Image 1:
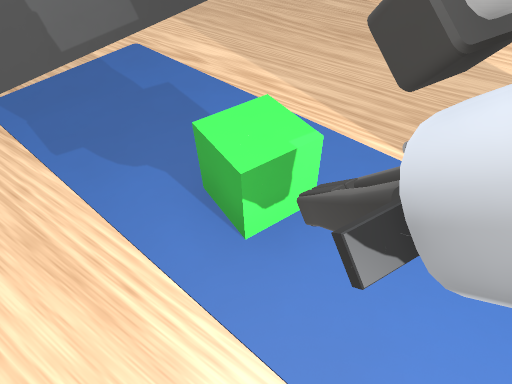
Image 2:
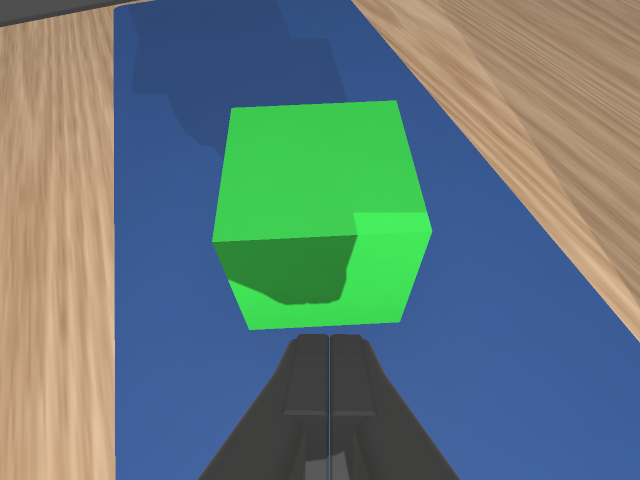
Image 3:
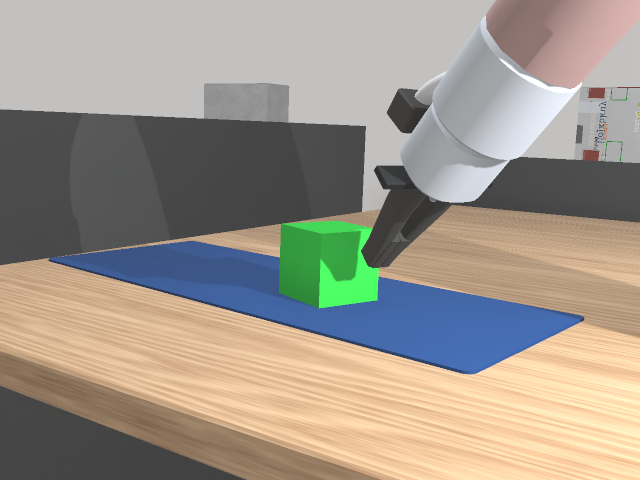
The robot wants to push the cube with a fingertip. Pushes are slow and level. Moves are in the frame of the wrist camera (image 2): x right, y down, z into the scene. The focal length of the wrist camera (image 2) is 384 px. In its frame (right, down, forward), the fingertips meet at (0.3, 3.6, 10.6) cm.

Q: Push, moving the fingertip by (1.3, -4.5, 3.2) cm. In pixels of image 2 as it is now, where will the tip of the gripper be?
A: (363, 214)

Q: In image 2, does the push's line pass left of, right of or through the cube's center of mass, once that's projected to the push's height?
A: Right of it

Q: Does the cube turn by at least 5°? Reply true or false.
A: true

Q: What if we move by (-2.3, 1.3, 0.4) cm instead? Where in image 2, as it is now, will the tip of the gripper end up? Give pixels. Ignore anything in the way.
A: (247, 410)

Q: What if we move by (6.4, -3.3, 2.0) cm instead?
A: (525, 249)

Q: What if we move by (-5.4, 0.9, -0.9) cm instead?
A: (115, 418)
